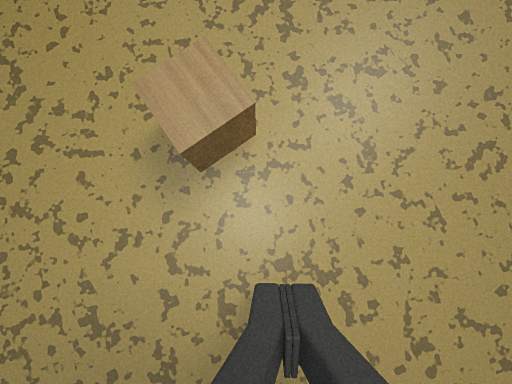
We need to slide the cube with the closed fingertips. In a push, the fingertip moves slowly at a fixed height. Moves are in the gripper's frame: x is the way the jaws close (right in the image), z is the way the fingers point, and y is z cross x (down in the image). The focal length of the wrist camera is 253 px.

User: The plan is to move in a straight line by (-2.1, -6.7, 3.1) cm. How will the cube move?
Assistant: It slides, and turns counterclockwise by about 15° (seen from above).

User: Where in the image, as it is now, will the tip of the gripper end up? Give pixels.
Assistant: (234, 121)

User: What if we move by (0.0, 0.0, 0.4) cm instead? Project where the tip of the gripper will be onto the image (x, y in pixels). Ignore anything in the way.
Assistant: (283, 293)
